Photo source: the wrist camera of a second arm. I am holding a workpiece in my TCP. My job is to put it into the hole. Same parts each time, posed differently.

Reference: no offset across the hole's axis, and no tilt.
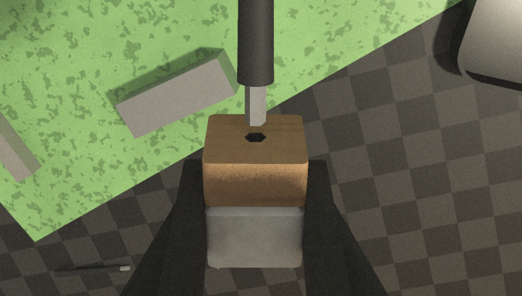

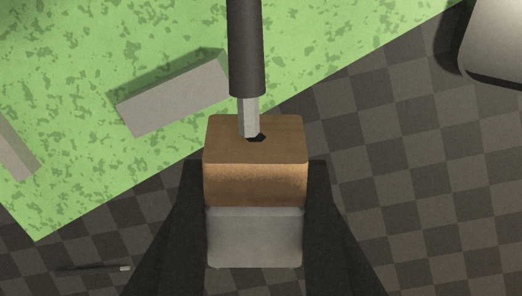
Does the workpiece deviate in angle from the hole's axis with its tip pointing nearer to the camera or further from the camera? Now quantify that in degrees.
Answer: nearer, 2 degrees
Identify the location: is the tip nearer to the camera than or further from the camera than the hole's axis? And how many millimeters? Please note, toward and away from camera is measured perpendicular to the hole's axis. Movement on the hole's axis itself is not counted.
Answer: nearer, 1 mm
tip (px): (249, 133)
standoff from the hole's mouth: 1 mm
